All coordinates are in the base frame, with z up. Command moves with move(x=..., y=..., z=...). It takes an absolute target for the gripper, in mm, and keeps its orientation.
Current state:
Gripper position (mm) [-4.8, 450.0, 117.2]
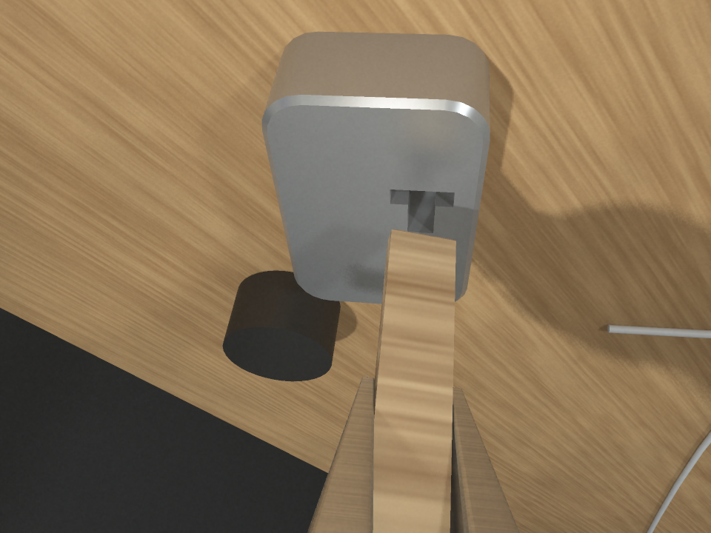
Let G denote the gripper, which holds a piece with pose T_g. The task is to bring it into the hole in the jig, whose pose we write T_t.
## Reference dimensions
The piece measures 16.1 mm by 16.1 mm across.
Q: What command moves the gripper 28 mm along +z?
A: move(x=-4.8, y=450.0, z=145.2)
